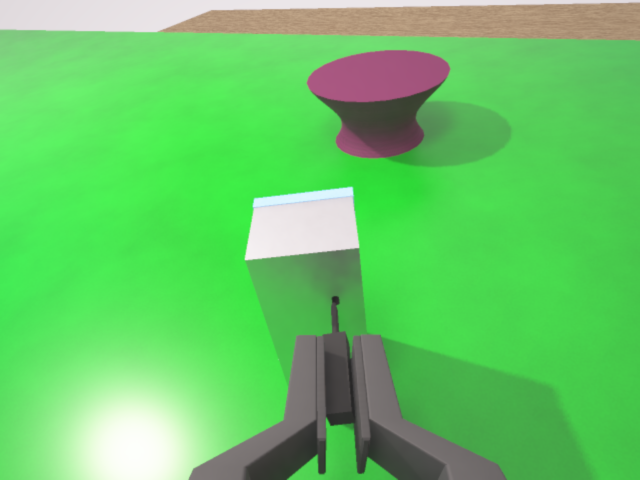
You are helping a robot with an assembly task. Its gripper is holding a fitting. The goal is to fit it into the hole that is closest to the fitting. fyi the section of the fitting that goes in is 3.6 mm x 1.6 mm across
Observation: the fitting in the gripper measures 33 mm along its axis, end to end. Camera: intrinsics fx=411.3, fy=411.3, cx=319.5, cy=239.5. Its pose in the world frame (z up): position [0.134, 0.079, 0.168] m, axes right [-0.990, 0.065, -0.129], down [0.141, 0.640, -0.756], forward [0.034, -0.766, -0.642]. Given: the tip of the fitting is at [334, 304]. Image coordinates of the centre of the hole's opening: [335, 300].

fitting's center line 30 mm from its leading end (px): [340, 407]
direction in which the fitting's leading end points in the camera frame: [-0.02, -0.68, 0.74]
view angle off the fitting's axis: 52°
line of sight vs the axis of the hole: 49°
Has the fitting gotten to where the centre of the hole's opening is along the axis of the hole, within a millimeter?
yes
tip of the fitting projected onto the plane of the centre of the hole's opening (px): [334, 304]
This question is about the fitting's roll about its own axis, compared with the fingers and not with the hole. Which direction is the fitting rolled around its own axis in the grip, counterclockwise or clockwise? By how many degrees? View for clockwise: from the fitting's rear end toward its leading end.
Unclear from this view: probably between 11° clockwise and 17° counterclockwise. I'd look again from closer, or from another side.
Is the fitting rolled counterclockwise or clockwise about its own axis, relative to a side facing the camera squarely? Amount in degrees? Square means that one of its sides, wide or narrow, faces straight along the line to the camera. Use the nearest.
Hard to tell from this view: probably between 1° counterclockwise and 29° counterclockwise. A closer look or another angle would help.
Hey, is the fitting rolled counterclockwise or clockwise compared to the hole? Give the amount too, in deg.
Hard to tell from this view: somewhere between 18° clockwise and 10° counterclockwise. A closer look or another angle would help.
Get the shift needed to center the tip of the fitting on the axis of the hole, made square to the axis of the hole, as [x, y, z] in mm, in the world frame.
[-0.6, 0.0, 1.4]
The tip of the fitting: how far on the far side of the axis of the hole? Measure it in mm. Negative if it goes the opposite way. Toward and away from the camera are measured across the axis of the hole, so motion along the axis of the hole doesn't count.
1
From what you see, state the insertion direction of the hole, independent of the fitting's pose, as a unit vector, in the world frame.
[-0.05, -1.00, 0.00]
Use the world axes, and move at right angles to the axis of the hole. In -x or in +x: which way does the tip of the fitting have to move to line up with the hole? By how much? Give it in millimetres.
-x, 1 mm
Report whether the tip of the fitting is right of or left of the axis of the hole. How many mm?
0 mm
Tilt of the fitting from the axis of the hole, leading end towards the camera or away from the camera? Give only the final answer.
towards
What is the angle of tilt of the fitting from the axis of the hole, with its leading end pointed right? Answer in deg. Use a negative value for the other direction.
0
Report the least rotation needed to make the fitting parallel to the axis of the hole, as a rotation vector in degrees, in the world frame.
[2, 0, 0]
